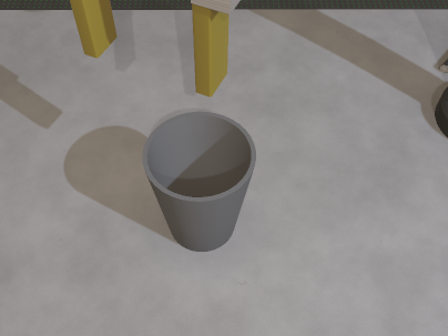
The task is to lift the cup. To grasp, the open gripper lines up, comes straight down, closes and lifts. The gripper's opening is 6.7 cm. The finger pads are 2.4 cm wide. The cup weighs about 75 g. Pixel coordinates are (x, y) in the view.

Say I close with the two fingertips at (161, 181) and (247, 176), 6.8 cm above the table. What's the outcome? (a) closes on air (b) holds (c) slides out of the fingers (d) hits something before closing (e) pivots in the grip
d
